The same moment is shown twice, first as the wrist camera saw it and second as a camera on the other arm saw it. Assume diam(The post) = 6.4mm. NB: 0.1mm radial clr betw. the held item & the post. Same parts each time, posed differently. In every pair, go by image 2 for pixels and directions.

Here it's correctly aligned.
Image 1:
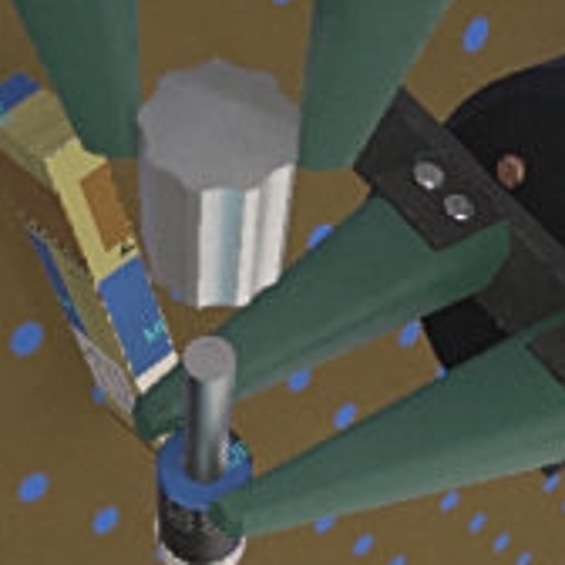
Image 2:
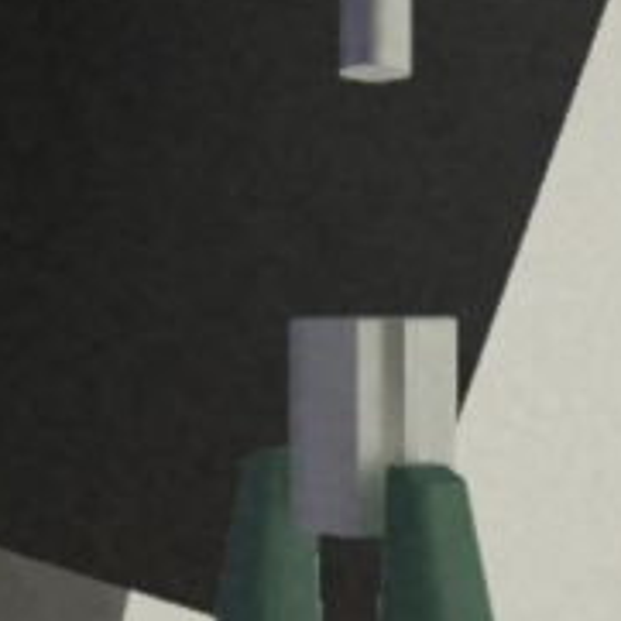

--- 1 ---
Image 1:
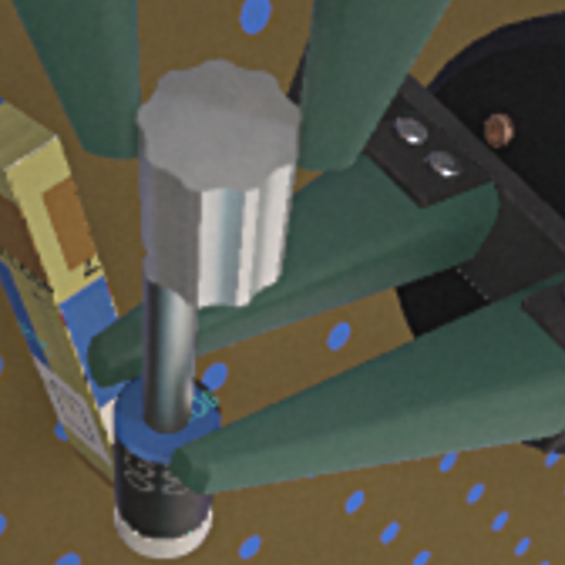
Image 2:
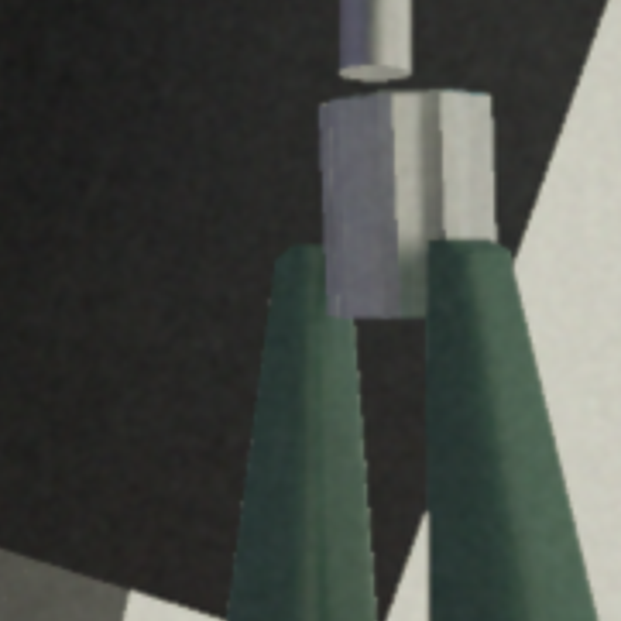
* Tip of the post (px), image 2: (374, 73)

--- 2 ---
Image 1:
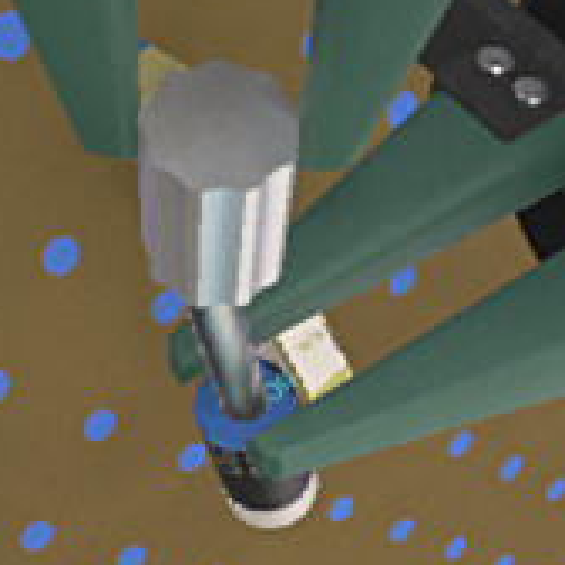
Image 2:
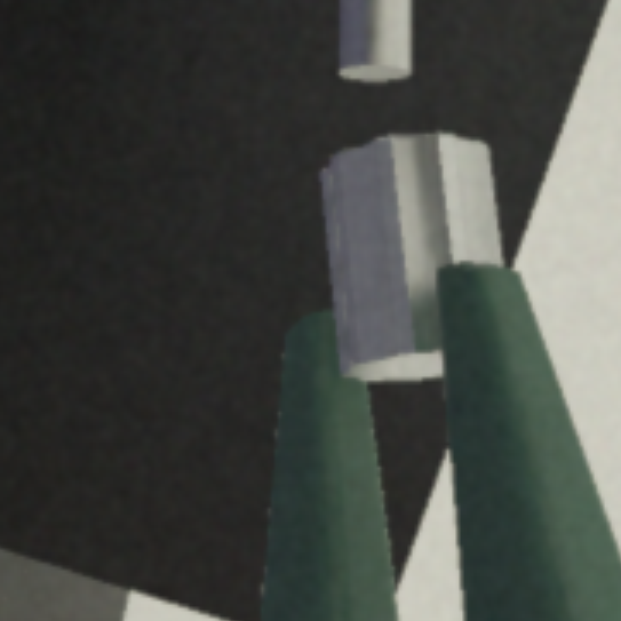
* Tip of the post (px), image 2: (374, 73)

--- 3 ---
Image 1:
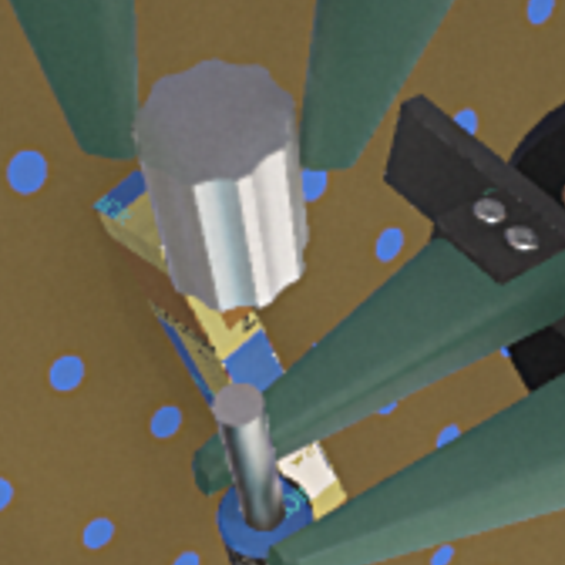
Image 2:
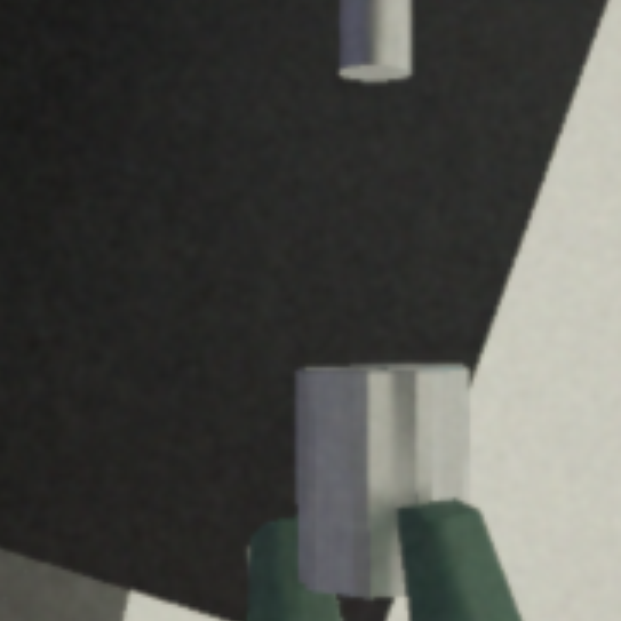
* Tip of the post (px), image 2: (374, 73)

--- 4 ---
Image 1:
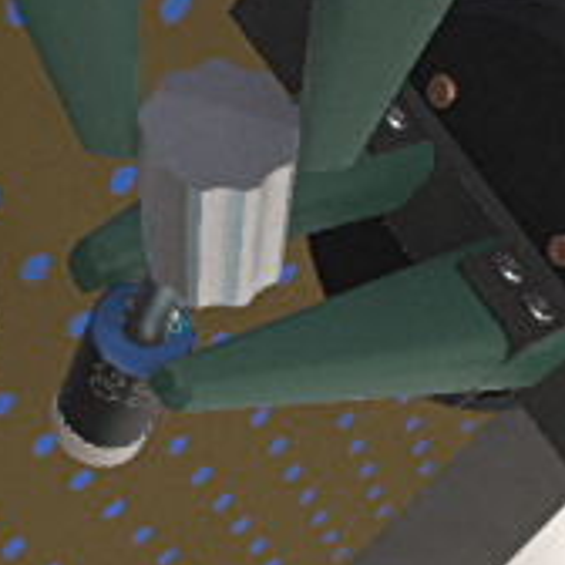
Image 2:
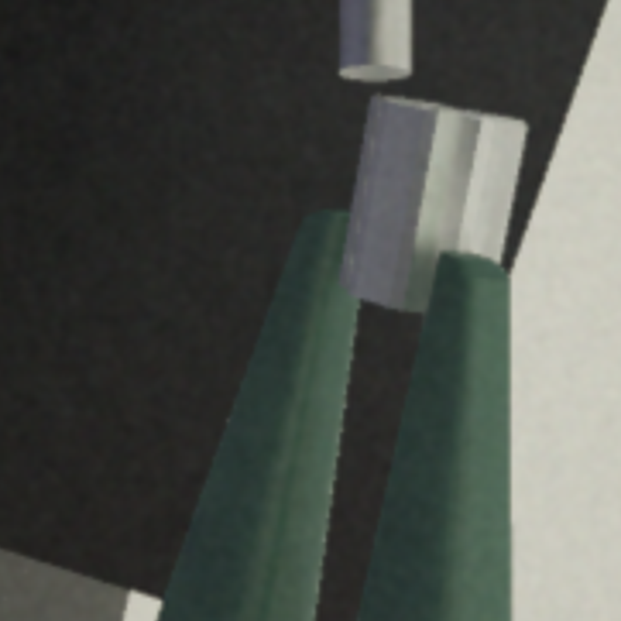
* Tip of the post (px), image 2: (374, 73)

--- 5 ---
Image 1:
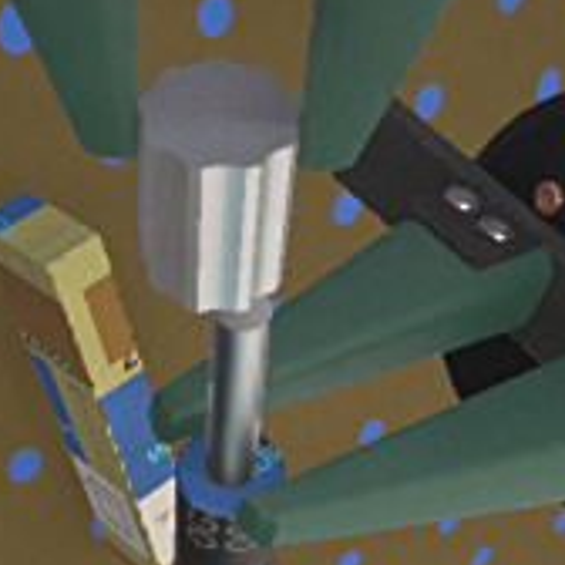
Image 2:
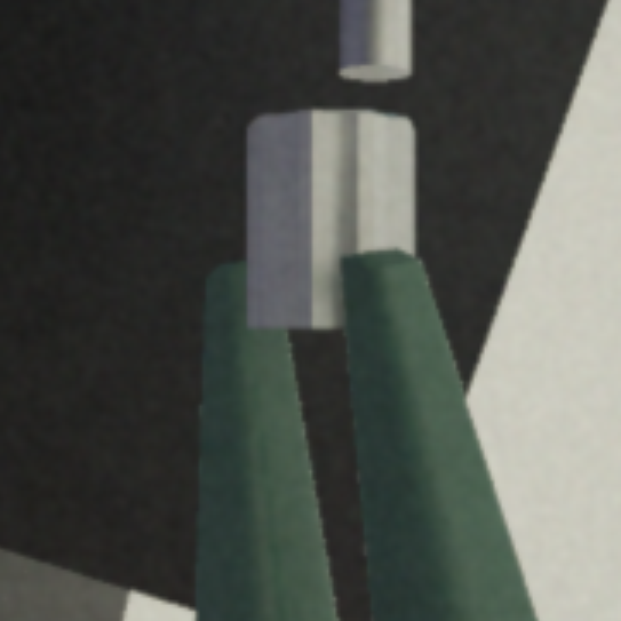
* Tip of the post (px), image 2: (374, 73)
